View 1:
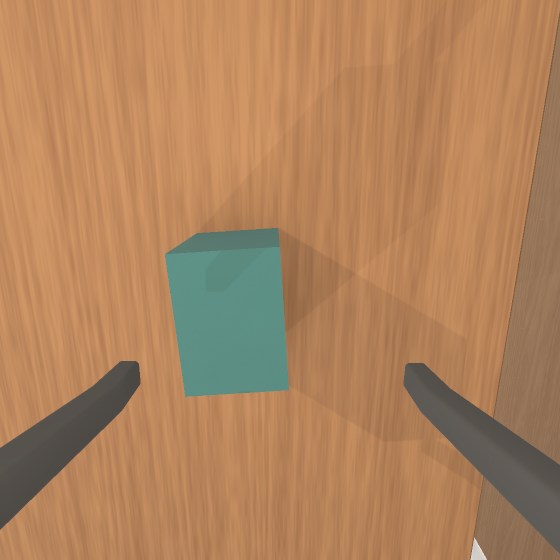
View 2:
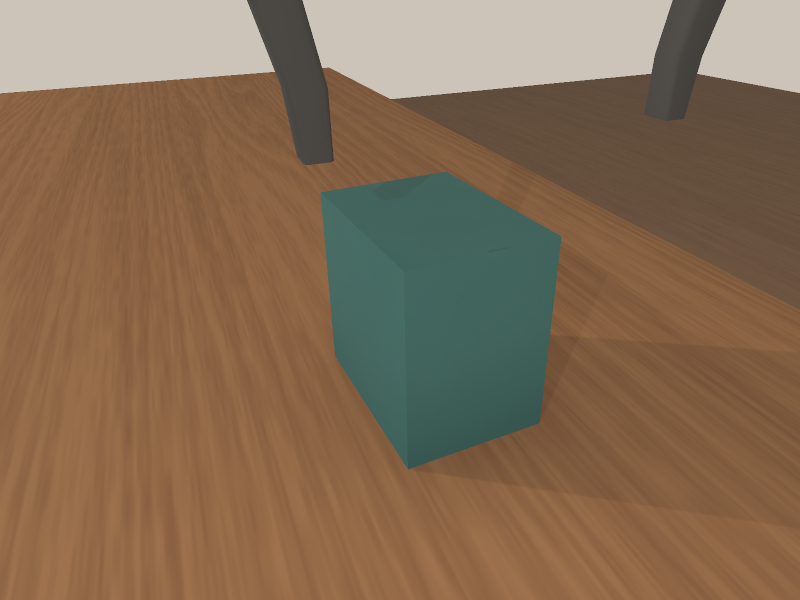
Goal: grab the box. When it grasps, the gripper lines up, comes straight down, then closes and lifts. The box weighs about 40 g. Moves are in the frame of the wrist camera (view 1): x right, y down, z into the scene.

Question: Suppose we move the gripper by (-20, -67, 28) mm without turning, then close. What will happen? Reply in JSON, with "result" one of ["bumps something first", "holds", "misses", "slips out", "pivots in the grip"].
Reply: {"result": "misses"}

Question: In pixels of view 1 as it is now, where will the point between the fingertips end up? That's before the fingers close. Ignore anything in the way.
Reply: (227, 198)

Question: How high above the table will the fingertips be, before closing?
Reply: 38 mm

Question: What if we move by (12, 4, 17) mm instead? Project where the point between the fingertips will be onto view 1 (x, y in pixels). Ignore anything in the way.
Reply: (304, 372)

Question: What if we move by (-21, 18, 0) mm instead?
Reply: (213, 425)

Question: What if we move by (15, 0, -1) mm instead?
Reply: (316, 375)

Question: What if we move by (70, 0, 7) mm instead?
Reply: (464, 369)

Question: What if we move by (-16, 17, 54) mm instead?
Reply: (242, 380)

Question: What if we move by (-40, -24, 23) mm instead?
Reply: (175, 301)

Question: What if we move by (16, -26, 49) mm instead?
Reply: (307, 295)
